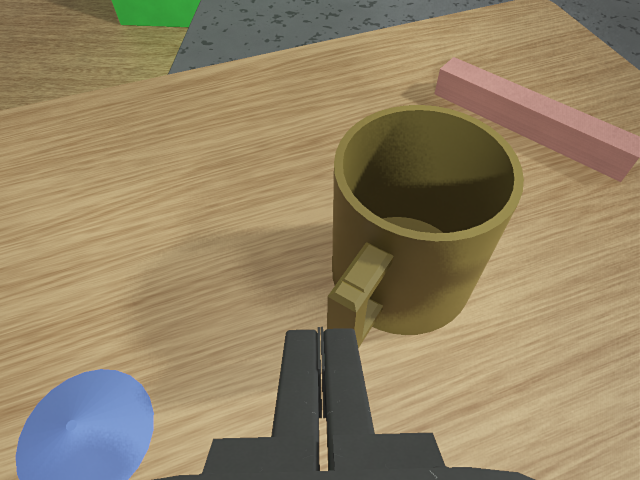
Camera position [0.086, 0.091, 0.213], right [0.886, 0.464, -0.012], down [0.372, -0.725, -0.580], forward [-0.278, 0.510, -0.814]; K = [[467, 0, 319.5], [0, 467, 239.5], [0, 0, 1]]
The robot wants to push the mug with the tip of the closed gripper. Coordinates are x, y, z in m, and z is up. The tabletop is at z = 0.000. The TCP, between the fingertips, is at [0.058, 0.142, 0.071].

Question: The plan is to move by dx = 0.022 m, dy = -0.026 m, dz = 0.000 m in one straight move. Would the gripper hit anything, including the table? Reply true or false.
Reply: false
